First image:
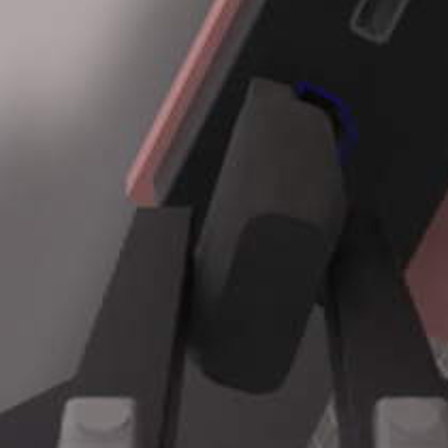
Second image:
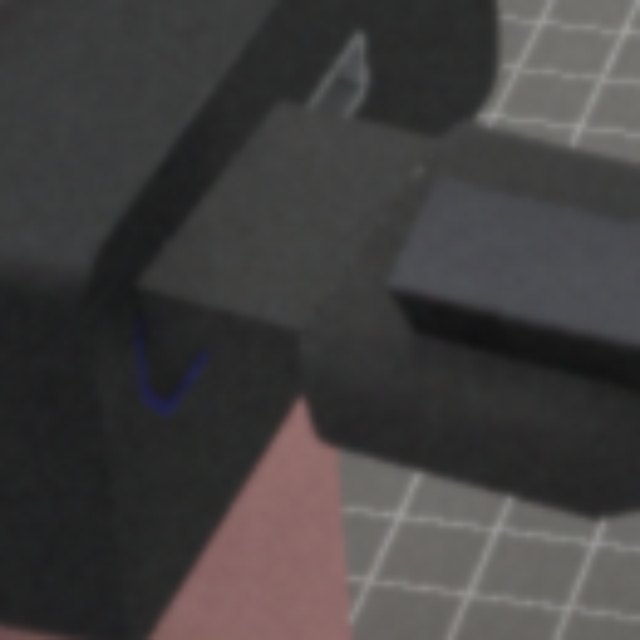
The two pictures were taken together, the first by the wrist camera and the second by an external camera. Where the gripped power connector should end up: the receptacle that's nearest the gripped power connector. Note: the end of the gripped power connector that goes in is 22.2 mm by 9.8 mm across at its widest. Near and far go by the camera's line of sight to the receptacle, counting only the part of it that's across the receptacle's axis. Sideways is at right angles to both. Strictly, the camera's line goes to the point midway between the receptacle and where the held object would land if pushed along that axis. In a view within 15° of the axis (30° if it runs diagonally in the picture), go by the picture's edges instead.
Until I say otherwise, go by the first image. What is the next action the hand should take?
Swing the gripped power connector's tail end 9° right and 4° toward the camera, pivoting on its tip. Twist it 10° clockwise, as seen from its tail end. Shift the gripped power connector 4.1 mm right and 5.6 mm away from the camera. Then guide it straight in.
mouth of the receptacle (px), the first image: (300, 164)
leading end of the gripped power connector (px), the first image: (262, 150)
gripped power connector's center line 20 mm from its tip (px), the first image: (263, 205)
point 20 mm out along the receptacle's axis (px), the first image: (322, 201)
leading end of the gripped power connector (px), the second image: (219, 233)
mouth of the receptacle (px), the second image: (201, 298)
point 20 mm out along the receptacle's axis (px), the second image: (435, 339)
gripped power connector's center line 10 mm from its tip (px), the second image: (327, 262)
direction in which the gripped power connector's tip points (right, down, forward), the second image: [-0.92, -0.22, 0.34]
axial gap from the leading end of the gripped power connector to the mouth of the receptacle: 2.2 mm
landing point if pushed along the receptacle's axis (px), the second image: (193, 229)
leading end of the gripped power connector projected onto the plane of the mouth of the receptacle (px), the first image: (260, 146)

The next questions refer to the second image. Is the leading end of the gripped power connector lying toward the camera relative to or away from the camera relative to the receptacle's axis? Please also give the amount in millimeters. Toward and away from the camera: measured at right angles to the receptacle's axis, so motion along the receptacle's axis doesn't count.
4.4 mm toward
